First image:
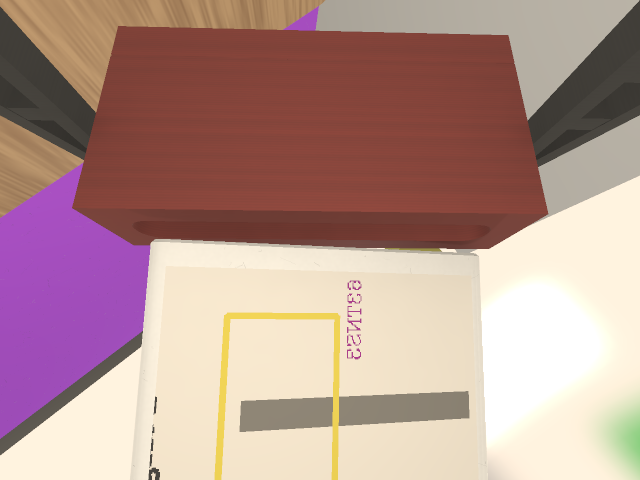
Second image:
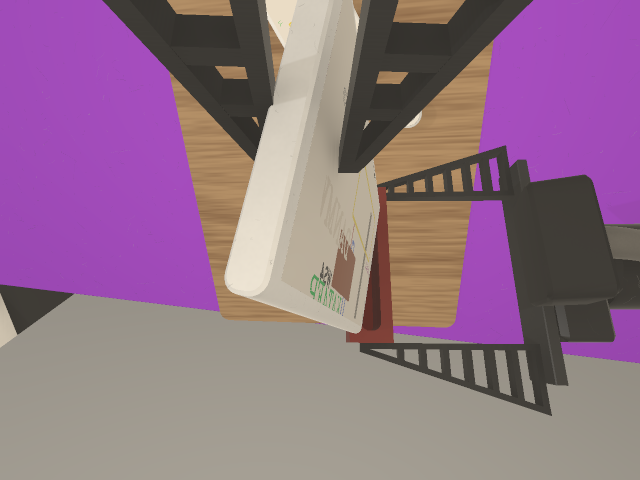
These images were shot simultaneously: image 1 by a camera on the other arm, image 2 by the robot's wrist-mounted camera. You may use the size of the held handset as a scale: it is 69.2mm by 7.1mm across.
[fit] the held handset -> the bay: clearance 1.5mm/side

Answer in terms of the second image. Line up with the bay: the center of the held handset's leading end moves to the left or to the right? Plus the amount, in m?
right, 0.0028 m
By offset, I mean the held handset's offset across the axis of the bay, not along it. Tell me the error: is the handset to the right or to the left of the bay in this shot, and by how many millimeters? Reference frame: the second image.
To the left, 2.8 millimeters
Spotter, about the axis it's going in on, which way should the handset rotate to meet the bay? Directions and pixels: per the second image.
Counterclockwise
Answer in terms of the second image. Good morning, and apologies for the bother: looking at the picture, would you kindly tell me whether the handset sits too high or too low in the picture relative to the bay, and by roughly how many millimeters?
Too low, by 3.3 mm
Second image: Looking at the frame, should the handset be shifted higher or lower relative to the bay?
Higher
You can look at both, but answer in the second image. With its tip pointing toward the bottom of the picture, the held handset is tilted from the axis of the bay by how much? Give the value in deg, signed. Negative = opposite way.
1
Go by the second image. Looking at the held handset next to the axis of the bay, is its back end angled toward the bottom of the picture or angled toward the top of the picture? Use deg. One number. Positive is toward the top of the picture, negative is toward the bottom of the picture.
1
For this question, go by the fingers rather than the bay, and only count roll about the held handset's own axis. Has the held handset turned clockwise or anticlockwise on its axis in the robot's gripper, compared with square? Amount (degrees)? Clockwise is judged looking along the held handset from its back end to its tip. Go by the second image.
clockwise, 11°
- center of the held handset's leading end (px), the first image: (328, 248)
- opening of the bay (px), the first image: (313, 231)
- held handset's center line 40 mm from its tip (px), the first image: (324, 451)
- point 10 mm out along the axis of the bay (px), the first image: (312, 279)
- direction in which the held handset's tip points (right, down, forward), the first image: [0.02, -0.99, 0.13]
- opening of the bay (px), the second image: (368, 259)
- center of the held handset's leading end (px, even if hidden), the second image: (364, 264)
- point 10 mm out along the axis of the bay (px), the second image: (371, 255)
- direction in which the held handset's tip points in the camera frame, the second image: [0.21, 0.30, 0.93]
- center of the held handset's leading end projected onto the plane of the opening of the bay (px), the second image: (363, 265)
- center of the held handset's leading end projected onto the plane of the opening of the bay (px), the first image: (328, 236)
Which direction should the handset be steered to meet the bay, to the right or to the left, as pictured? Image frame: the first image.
It should be steered to the left.
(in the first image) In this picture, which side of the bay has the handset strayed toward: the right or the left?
It has strayed toward the right.
